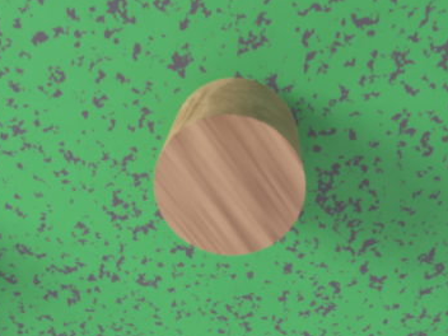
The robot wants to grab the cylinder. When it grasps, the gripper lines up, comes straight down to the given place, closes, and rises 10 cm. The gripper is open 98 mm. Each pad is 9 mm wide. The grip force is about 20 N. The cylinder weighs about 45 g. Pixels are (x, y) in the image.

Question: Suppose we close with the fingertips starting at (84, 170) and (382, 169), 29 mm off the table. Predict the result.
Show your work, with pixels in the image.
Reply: Way in: clear.
The fingers overlap it by 16 mm from their tips.
Width at the pads: 45 mm
Once gripped, the pads press on it head-on.
Weight: about 45 g
Center of mass: (232, 163), 0 mm horizontally from the middle of where it's gripped
The pads can hold that.
Answer: It's held firmly, and lifts cleanly.
